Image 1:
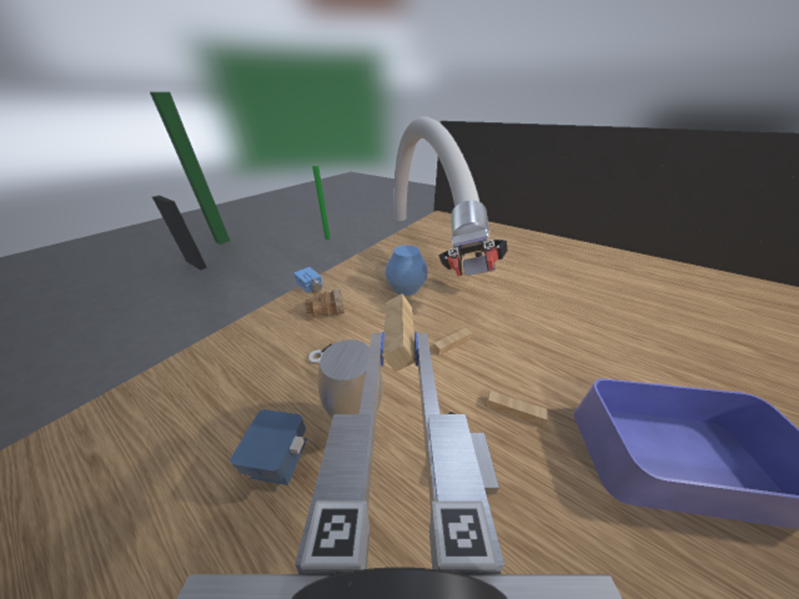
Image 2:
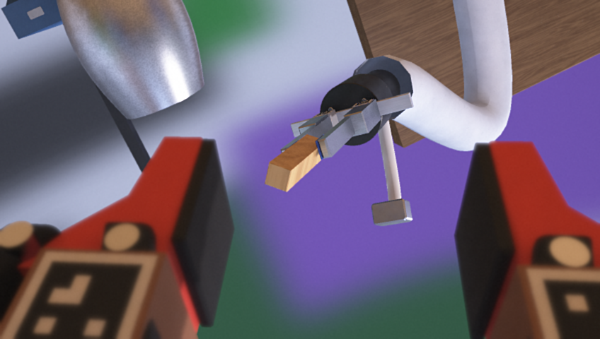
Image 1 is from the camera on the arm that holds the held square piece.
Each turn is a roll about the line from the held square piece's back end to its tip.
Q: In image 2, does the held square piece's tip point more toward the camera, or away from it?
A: toward
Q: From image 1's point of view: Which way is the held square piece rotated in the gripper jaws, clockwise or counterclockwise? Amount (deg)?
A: 32° counterclockwise
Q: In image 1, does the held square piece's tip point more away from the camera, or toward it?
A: away
